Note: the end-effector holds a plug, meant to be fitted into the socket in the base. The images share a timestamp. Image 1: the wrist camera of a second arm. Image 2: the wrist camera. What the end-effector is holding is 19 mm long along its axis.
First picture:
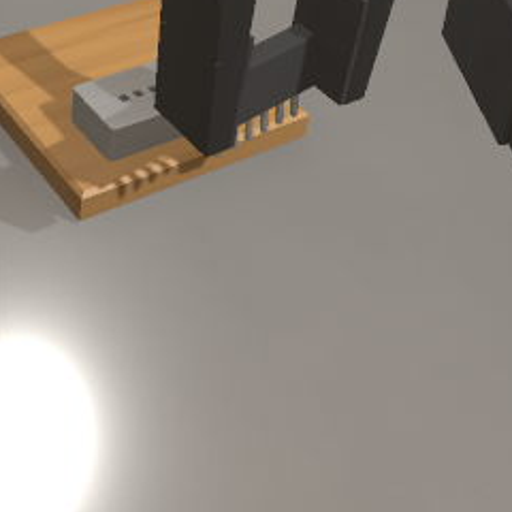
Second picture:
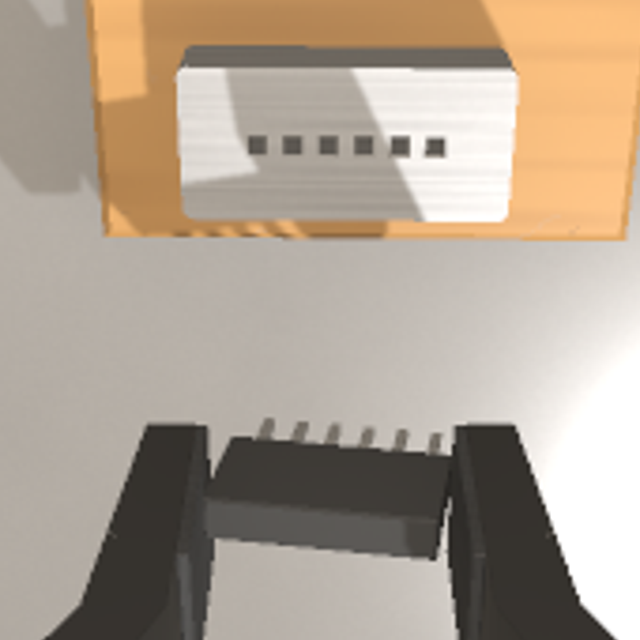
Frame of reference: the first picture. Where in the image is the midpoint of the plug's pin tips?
(256, 134)

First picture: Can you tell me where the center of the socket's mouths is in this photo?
(160, 86)

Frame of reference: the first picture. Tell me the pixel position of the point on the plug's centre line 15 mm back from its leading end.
(257, 72)

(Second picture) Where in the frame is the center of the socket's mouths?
(346, 146)

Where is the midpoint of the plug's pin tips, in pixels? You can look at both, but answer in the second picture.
(352, 429)

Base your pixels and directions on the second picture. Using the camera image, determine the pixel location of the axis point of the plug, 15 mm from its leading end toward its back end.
(327, 505)

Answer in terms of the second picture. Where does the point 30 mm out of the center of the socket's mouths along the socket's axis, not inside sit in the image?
(349, 266)

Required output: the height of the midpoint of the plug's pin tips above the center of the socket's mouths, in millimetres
8 mm

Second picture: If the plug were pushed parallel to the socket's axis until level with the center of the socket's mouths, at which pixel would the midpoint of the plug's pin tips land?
(351, 395)

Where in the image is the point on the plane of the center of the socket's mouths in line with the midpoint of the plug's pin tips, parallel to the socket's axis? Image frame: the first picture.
(250, 166)

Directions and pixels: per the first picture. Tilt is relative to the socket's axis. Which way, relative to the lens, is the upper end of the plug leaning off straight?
Toward the lens

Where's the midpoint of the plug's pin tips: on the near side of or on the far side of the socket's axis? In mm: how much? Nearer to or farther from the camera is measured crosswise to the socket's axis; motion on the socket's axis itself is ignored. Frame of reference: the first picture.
near side, 20 mm

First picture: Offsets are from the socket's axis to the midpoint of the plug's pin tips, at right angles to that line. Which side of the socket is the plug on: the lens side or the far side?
the lens side

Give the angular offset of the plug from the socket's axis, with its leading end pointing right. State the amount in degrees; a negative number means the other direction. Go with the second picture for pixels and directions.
10
